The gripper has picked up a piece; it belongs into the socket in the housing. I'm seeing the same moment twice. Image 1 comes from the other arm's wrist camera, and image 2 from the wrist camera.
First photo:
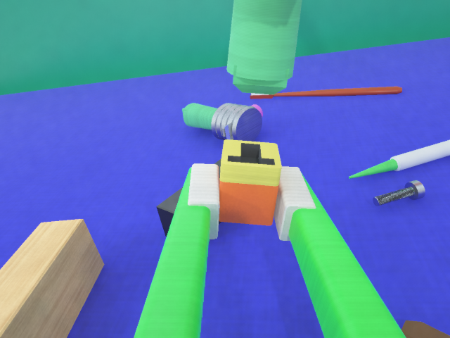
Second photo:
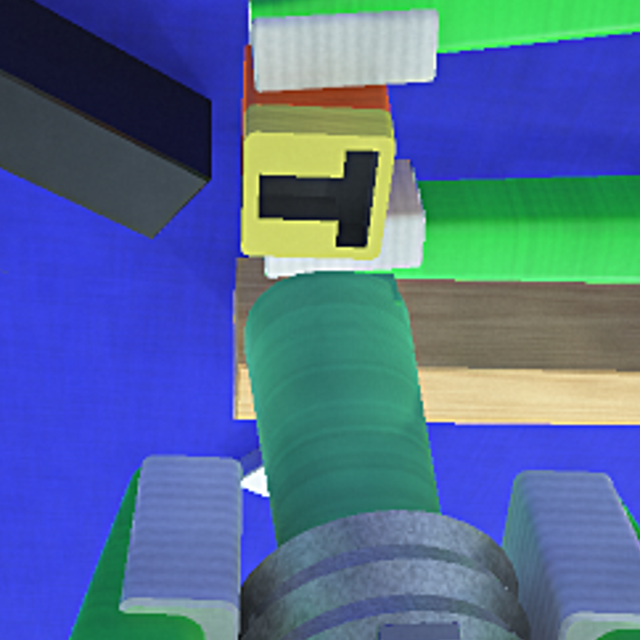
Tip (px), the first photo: (257, 88)
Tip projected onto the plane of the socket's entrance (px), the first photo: (250, 152)
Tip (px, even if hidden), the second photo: (320, 306)
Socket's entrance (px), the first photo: (250, 152)
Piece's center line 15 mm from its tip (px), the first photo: (263, 39)
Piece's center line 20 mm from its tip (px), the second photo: (339, 417)
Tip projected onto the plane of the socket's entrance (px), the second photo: (313, 199)
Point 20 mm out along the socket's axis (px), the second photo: (322, 290)
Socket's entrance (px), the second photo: (315, 199)

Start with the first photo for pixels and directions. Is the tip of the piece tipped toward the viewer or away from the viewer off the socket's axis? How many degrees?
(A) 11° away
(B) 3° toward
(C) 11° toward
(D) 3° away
D
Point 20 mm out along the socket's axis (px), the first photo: (256, 98)
